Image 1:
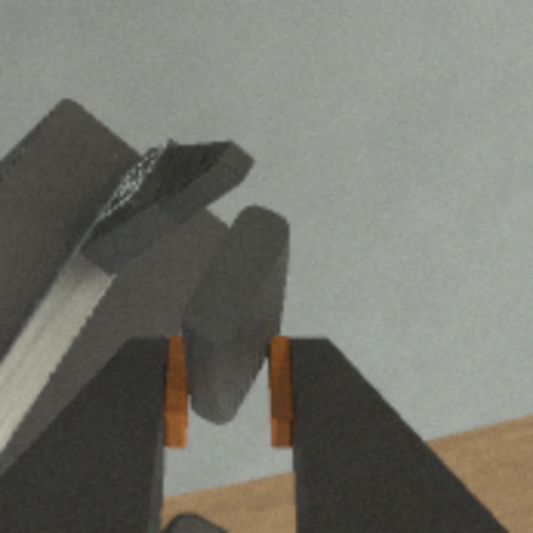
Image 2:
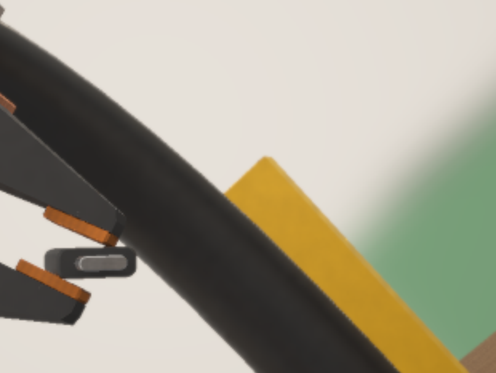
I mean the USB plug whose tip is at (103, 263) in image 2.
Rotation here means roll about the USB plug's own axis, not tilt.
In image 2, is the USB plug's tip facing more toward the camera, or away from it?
toward

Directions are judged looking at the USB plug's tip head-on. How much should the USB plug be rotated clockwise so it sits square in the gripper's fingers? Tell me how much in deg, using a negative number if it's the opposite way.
28

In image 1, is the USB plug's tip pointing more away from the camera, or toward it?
away
